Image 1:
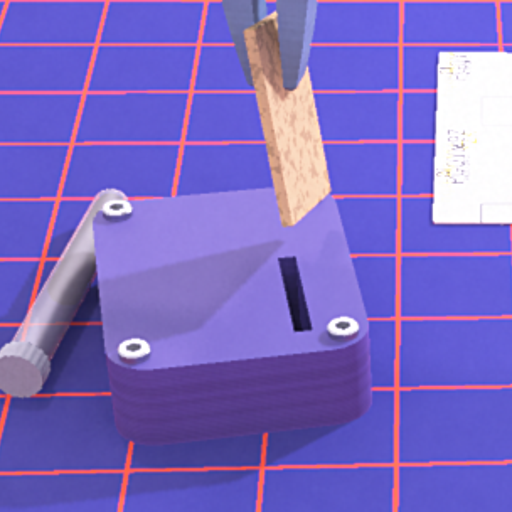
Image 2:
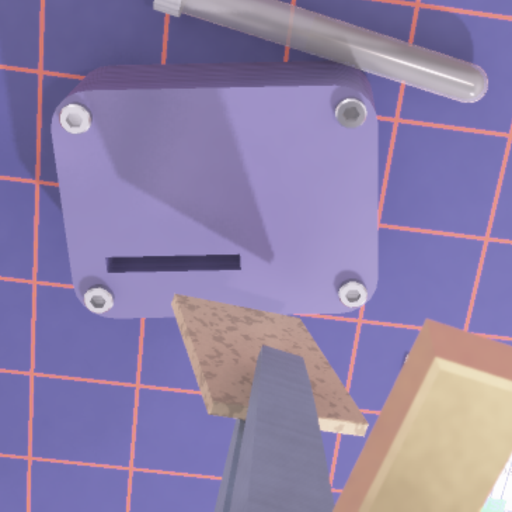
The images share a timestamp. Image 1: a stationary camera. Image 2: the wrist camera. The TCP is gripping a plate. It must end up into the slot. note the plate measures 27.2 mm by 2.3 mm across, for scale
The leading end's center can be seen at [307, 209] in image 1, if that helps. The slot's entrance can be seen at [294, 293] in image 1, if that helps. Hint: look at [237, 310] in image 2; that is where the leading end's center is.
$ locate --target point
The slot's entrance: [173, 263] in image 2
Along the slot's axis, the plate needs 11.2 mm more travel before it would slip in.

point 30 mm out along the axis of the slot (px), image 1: [285, 166]
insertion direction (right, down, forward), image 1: [-0.05, 0.80, 0.60]
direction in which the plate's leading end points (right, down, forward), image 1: [0.12, 0.93, 0.35]
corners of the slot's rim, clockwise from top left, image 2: [105, 257], [240, 254], [241, 269], [107, 272]
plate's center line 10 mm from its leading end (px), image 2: [248, 333]
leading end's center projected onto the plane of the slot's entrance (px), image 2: [242, 282]
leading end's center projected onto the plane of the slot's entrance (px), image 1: [310, 254]
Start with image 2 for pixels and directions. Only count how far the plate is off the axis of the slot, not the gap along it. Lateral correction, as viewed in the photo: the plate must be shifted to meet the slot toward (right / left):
Left
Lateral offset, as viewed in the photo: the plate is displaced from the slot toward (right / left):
Right
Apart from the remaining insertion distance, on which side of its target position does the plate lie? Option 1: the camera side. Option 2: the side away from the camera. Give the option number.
2
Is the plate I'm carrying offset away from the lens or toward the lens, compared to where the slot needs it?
It's offset away from the lens.
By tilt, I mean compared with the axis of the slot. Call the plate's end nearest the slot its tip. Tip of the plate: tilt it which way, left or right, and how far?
15.8° to the right
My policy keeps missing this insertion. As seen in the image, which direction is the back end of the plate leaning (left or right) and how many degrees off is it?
Right, 15.8 degrees
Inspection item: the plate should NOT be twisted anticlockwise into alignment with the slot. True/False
False
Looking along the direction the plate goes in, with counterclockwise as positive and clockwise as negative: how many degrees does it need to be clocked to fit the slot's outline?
22.2°
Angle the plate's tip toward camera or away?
toward
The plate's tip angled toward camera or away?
away
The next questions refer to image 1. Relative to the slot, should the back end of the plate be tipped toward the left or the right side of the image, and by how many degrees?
Toward the right side, 6.8 degrees
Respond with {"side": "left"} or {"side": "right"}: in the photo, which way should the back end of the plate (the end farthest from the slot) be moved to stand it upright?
{"side": "right"}
